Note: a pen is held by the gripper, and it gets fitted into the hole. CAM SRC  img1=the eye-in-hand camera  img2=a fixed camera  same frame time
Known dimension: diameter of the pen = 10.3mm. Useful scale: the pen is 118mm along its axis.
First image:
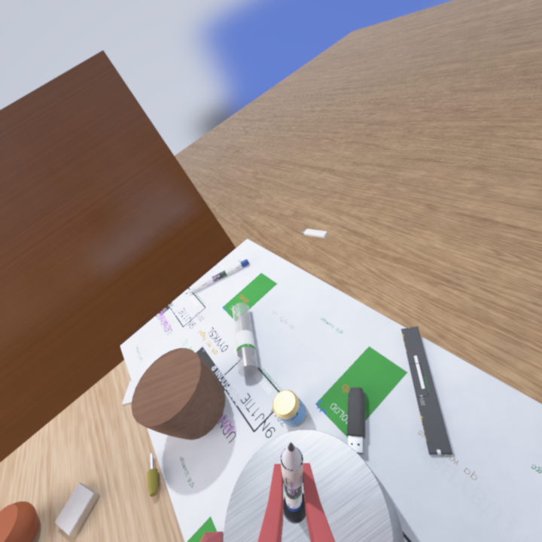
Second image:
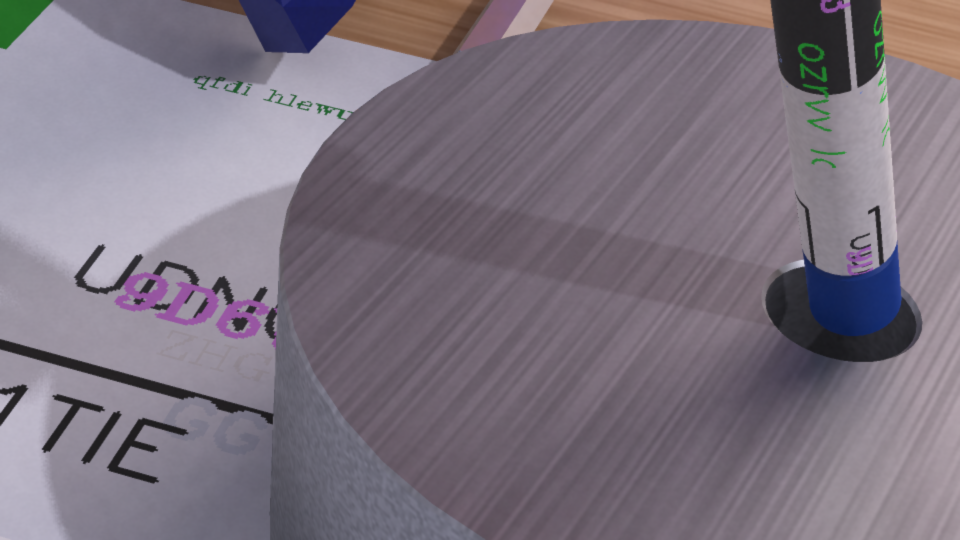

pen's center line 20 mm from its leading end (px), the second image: (844, 189)
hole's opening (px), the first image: (295, 506)
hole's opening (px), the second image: (841, 308)
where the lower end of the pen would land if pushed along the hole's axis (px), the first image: (294, 503)
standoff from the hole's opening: 1.6 mm

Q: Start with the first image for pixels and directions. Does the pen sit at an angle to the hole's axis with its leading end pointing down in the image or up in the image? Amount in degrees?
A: 8 degrees down

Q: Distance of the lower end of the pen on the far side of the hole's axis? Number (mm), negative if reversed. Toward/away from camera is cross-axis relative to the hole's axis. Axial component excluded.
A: 0.8

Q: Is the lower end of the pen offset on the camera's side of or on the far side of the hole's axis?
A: far side
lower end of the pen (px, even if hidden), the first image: (293, 502)
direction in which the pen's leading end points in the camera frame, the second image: [0.21, 0.63, 0.75]

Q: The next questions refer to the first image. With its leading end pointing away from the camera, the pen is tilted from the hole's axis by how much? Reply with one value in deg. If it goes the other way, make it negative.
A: 19

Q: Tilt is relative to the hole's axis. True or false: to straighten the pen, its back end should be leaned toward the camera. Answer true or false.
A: false
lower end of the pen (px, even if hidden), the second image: (855, 305)
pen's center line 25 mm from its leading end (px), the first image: (293, 494)
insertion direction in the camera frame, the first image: [0.41, 0.67, 0.61]

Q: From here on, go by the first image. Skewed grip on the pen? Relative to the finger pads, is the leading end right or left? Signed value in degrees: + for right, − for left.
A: 0
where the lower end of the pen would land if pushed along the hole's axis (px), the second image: (852, 316)
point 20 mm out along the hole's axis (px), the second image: (881, 167)
